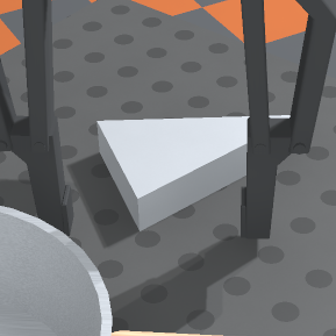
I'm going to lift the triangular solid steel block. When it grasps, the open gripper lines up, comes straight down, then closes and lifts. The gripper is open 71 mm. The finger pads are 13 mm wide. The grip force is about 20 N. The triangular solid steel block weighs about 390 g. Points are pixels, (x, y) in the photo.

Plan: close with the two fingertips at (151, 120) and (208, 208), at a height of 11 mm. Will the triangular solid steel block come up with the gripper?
Yes
